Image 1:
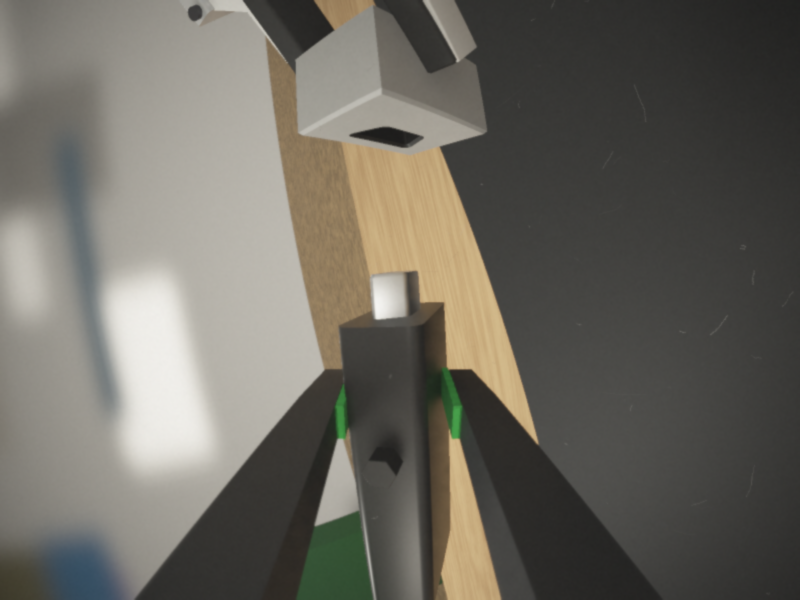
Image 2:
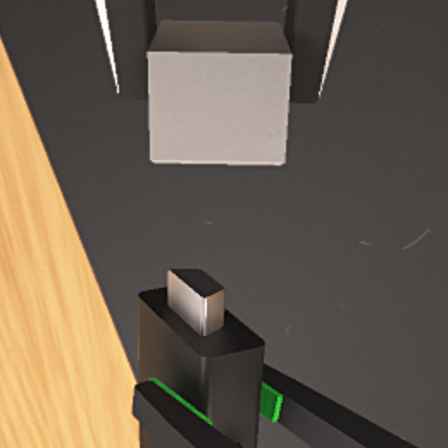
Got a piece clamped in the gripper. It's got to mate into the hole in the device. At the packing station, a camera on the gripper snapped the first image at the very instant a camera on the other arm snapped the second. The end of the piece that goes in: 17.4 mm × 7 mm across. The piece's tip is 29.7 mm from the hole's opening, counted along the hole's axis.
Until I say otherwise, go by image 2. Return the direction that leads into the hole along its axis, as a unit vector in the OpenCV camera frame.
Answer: [0.01, -0.85, -0.53]

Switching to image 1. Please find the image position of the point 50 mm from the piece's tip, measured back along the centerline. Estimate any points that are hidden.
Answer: [410, 482]

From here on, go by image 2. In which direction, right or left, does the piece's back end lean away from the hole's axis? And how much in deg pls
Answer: Left, 1 degree

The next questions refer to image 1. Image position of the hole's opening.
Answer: [392, 137]

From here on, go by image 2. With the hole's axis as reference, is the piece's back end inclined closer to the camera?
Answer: Yes

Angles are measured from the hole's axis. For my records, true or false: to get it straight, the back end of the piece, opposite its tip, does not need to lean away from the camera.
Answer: False

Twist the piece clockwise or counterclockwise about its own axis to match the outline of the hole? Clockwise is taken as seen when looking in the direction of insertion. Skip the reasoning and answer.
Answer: Counterclockwise

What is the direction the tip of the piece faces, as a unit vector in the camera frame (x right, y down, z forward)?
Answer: [0.03, -0.87, -0.50]

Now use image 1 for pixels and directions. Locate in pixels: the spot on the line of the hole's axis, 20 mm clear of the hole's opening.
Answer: [401, 225]

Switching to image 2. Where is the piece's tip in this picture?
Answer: [199, 280]

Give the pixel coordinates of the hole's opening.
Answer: [200, 135]

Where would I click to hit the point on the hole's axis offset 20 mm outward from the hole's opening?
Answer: [199, 232]

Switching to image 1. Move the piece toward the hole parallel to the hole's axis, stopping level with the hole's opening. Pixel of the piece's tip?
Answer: [383, 135]

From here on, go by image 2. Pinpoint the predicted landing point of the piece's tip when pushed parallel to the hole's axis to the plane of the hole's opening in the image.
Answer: [200, 139]

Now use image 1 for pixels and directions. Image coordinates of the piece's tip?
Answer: [397, 271]

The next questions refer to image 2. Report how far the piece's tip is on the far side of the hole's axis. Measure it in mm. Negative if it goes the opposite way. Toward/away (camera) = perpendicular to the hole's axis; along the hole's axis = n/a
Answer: -2.7

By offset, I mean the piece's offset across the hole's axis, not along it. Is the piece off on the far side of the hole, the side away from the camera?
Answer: No

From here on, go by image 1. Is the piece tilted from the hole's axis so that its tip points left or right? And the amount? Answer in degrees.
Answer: Right, 2 degrees

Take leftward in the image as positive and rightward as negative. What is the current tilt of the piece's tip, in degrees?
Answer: -2°
